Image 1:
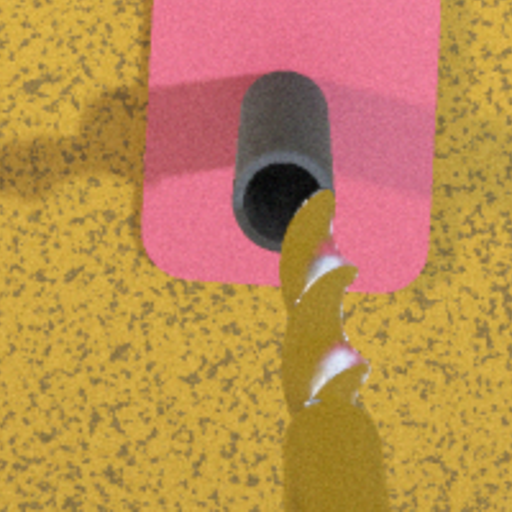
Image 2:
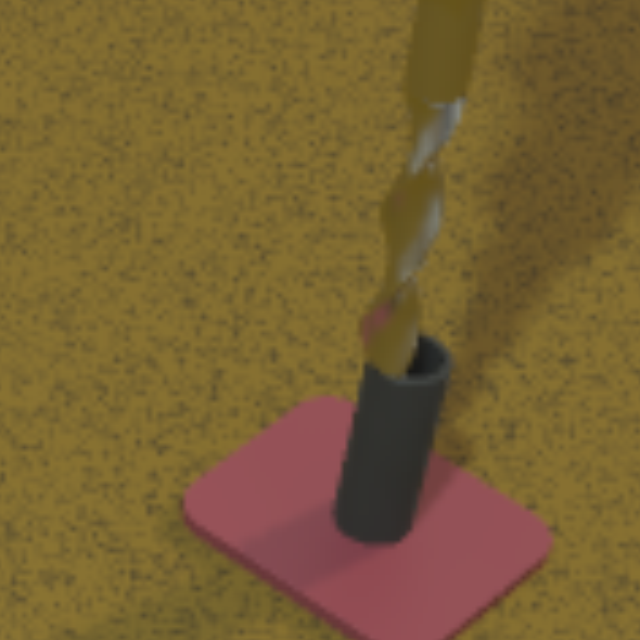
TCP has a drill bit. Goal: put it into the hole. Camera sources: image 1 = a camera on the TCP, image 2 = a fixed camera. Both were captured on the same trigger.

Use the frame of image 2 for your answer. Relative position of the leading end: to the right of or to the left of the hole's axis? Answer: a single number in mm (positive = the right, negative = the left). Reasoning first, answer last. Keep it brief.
Leading end at [383, 359], hole at [410, 355]
Gap along the axis ≈ 0.2 mm
Pushed straight in, it lands at [382, 360]
Its miss has a component of 26.1 px to the left
Scale that way ≈ 5.35 px/mm
Offset = 26.1 / 5.35 = 4.9 mm
Final answer: -4.9

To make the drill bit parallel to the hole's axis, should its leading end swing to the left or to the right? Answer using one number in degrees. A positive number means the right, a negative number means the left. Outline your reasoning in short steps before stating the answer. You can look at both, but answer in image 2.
Leading end at [383, 359]
50 mm back along its center line: [422, 155]
If it were straight, that would be at [429, 156]
The difference has a component of 7.2 px to the left
At about 5.66 px/mm, that's 7.2 / 5.66 = 1.3 mm
Its back end leans asin(1.3 / 50) = 1° that way, so its leading end points to the right
Final answer: -1

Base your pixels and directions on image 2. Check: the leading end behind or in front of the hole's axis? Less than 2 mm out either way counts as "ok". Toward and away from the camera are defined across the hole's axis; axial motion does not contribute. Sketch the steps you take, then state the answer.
Image 2: leading end at [383, 359], hole at [410, 355]
Image 1: leading end at [315, 222], hole at [283, 202]
Let g be the gap along the axis, d the offset away from image 2's camera, and s the offset to the right in image 2
s ≈ -4.9 mm
In image 2 it looks -1.9 mm out along the axis: 0.76 g + 0.65 d = -1.9
In image 1 it looks 5.0 mm across the axis (right is positive): -0.9 d - 0.45 s = 5.0
Solving: g = 0.2 mm, d = -3.1 mm
Final answer: in front
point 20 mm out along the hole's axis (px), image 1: [283, 252]
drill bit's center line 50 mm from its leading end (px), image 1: [327, 380]
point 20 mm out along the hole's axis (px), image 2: [429, 277]
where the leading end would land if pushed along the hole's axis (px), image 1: [315, 222]

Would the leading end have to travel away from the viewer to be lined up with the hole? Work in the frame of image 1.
no
